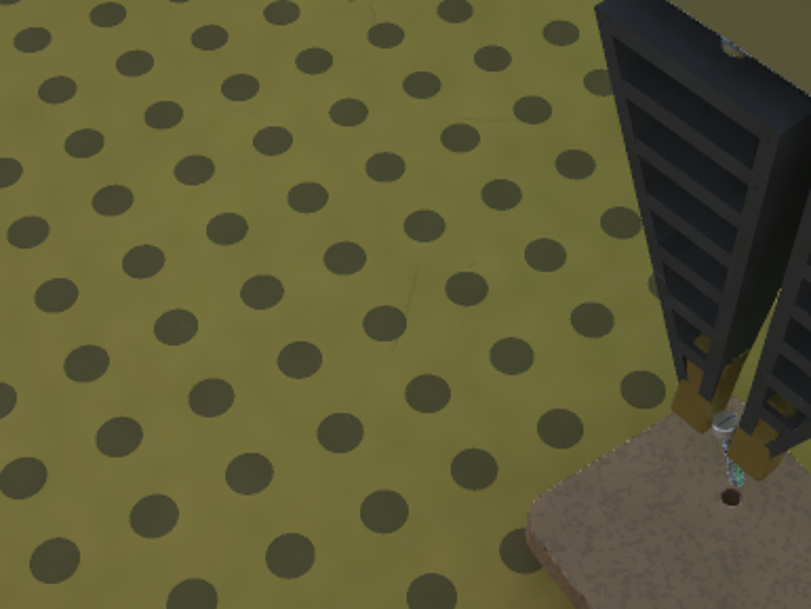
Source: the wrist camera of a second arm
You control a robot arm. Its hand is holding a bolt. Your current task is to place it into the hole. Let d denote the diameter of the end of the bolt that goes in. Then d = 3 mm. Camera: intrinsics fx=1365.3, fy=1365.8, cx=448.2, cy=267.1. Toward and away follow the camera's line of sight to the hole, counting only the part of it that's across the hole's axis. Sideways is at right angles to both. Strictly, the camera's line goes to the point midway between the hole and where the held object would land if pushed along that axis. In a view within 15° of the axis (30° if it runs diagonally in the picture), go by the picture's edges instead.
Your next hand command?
Tilt the bolt's tail end 19 degrees right and 8 degrees to the near side, pivoting on its leading end. Then guide it straight in.
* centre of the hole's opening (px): (731, 496)
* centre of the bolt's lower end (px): (737, 481)
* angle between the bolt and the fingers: 22 degrees
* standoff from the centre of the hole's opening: 6.2 mm
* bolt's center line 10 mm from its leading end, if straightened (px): (746, 456)
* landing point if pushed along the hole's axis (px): (731, 495)
